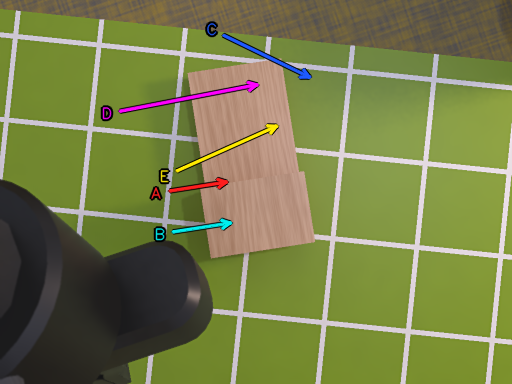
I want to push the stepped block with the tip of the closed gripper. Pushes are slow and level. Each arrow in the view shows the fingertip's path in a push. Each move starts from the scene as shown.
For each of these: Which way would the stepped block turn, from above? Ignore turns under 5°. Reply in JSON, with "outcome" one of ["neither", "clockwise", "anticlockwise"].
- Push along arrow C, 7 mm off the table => {"outcome": "clockwise"}
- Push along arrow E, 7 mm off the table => {"outcome": "clockwise"}
